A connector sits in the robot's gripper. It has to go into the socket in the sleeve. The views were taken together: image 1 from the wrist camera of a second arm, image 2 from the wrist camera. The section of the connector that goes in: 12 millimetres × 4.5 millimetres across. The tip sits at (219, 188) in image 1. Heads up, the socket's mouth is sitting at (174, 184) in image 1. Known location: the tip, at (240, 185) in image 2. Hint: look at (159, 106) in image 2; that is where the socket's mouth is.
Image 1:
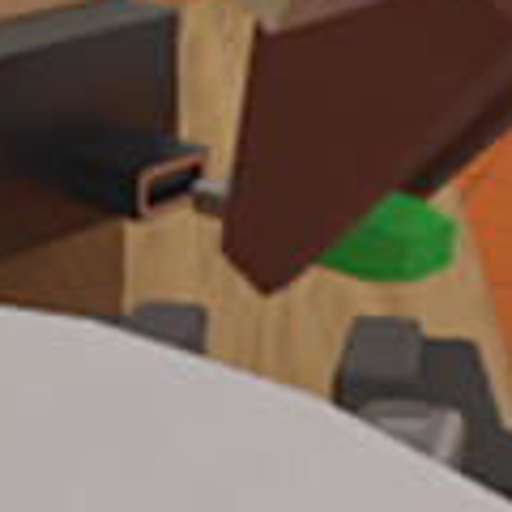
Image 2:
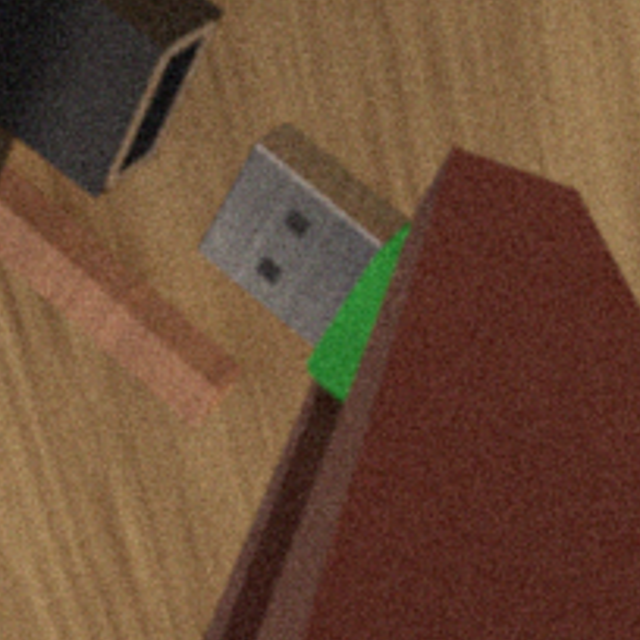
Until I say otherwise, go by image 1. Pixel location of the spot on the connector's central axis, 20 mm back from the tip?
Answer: (324, 219)

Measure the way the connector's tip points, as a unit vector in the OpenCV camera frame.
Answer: [-0.80, -0.18, 0.57]

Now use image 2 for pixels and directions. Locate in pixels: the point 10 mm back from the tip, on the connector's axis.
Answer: (343, 270)

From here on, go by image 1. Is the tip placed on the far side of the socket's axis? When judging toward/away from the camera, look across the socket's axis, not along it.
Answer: no

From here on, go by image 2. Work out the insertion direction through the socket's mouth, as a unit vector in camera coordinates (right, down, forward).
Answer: [-0.79, -0.59, 0.14]

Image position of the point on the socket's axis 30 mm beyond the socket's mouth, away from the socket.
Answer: (476, 346)

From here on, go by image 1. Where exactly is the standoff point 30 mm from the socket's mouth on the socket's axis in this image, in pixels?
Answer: (332, 233)

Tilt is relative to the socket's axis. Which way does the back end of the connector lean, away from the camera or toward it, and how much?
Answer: Toward the camera, 2 degrees.

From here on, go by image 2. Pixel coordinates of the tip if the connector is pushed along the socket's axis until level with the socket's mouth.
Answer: (147, 114)

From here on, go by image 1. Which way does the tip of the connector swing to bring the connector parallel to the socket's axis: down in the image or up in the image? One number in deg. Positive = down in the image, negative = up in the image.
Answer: 0

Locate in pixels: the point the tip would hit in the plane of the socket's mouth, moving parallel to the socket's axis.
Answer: (174, 174)

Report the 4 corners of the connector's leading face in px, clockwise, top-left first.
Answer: (191, 184), (247, 163), (247, 192), (191, 213)
